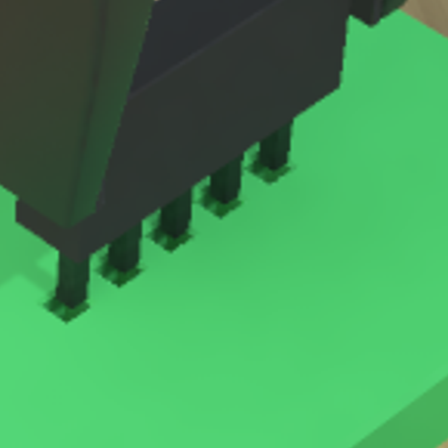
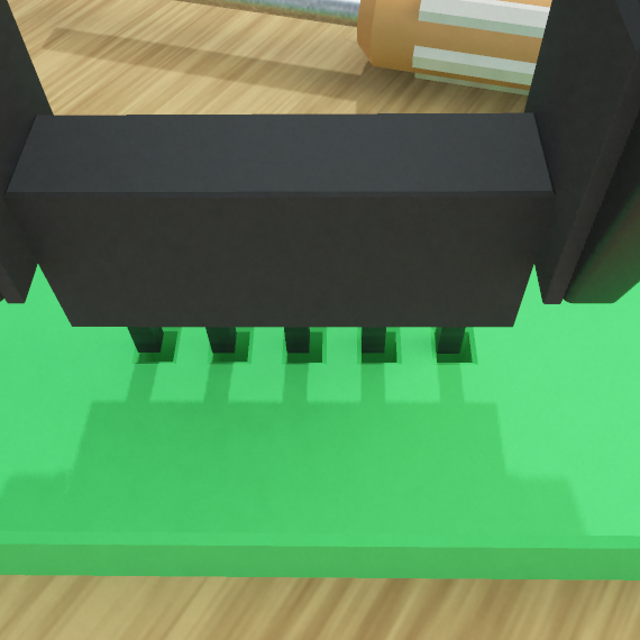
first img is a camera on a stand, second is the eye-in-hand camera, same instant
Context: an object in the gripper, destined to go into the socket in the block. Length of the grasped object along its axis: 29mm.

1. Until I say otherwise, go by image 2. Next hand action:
Shift the object 0.07 cm to the right. Then push it straight in.
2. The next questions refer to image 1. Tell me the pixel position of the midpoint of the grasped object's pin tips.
(174, 229)
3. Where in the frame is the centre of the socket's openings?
(169, 232)
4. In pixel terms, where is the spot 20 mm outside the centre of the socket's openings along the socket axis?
(181, 89)
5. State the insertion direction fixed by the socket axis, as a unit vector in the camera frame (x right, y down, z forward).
[-0.03, 0.70, 0.71]
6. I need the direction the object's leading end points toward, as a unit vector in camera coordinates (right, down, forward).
[-0.03, 0.70, 0.71]
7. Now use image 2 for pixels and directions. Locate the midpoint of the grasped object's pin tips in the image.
(298, 343)
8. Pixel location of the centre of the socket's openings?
(304, 344)
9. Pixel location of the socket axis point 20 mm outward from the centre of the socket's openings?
(295, 229)
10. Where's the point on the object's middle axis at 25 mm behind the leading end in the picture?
(284, 189)
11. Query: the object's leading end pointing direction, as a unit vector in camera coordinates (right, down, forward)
[0.02, 0.65, 0.76]
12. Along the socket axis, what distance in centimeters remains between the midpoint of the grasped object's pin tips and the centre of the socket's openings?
0.01 cm
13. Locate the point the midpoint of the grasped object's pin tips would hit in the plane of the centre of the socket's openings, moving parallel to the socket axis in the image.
(298, 343)
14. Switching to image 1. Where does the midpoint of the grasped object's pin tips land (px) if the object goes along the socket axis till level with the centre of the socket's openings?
(174, 230)
